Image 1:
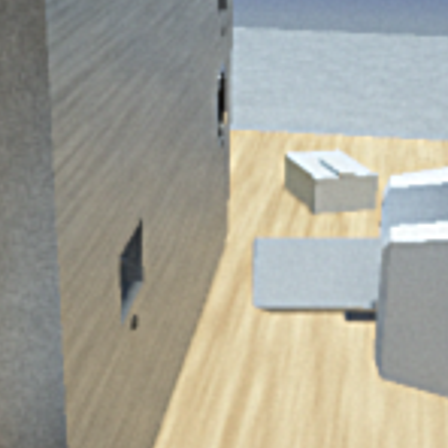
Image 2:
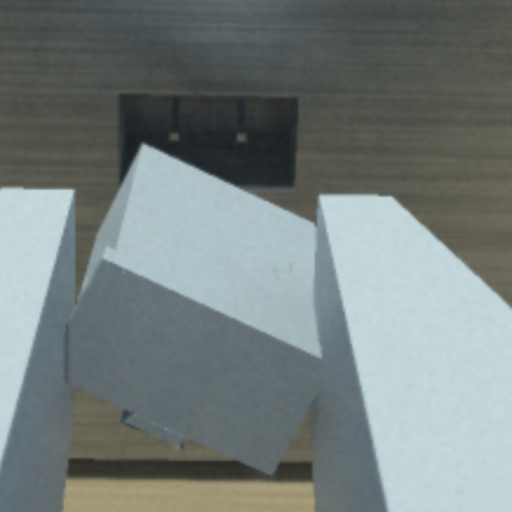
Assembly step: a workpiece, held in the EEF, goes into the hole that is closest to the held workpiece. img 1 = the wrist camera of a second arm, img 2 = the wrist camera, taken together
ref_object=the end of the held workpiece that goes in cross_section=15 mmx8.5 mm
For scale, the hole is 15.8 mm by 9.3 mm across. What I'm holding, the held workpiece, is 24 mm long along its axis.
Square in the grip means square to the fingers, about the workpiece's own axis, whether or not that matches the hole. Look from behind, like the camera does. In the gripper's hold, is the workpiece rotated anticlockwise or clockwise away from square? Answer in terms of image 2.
It's rotated clockwise by 24 degrees.
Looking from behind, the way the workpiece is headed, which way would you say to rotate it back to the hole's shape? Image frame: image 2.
Counterclockwise.
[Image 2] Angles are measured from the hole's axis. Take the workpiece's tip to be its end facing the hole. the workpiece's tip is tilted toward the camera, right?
no
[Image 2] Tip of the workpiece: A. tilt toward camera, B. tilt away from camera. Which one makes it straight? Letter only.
A
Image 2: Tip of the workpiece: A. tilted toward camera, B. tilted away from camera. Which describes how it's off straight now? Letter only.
B
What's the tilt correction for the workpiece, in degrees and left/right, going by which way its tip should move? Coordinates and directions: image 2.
2° left
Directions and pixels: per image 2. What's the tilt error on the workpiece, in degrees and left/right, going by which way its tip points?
2° right
